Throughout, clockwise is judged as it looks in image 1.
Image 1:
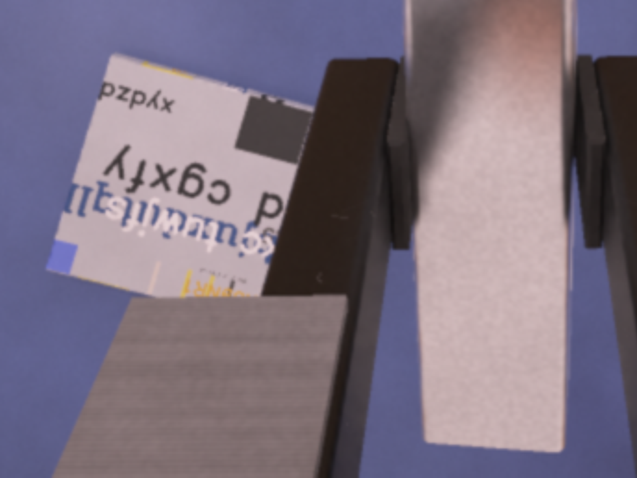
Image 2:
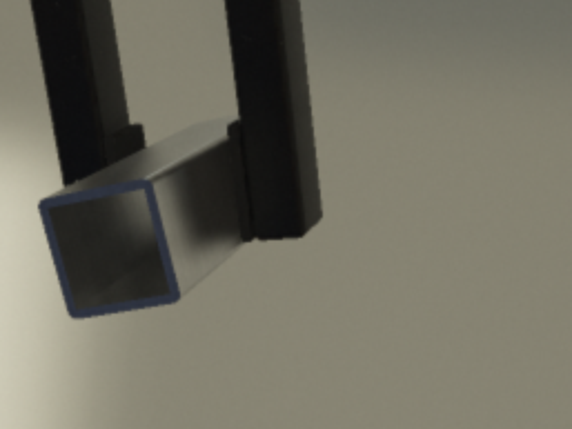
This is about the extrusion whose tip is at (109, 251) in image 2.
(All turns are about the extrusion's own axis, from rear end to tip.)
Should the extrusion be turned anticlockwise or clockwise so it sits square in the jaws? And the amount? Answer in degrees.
anticlockwise, 6 degrees
